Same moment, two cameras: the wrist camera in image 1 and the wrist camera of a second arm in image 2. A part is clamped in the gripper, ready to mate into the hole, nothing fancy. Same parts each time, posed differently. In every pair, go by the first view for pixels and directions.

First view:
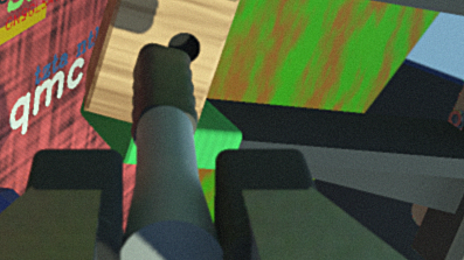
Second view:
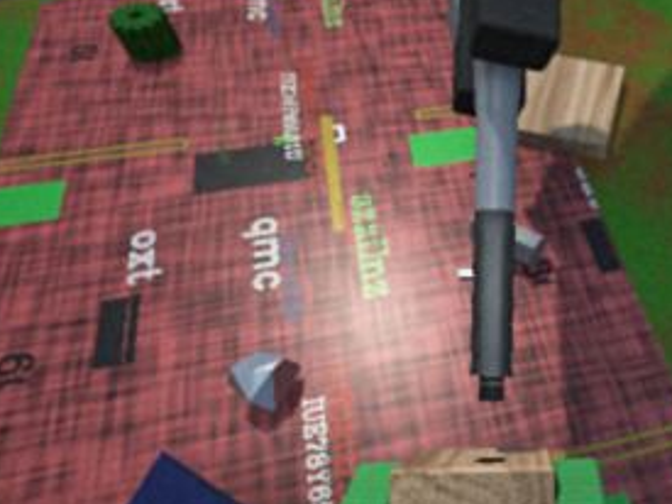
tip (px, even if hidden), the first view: (161, 61)
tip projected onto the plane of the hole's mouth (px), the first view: (159, 42)

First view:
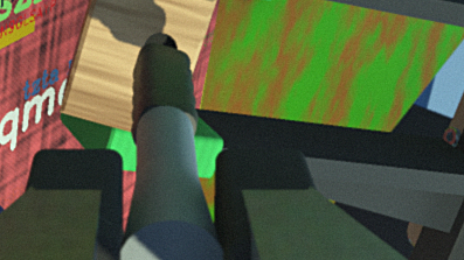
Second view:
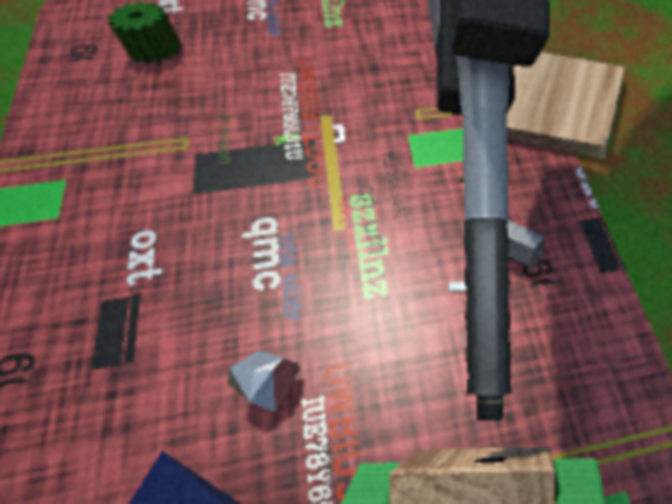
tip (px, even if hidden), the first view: (161, 61)
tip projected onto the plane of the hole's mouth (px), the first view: (160, 49)
